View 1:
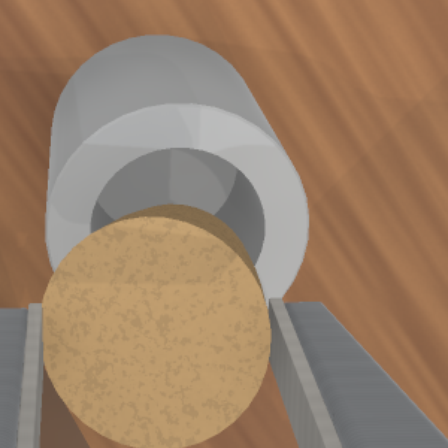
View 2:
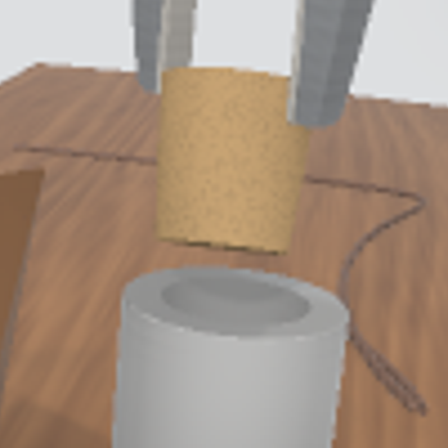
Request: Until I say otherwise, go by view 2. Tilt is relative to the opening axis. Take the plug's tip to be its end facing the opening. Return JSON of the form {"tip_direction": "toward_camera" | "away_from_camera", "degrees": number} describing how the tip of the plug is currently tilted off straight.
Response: {"tip_direction": "toward_camera", "degrees": 18}

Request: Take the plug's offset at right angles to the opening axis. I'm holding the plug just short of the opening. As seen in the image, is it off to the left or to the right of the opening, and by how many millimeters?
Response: To the left, 4 mm

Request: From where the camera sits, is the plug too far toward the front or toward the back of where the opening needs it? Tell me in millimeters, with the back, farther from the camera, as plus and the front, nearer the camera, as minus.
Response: -2 mm

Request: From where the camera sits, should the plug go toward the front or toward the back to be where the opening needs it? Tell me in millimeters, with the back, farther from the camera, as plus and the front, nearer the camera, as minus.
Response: +2 mm
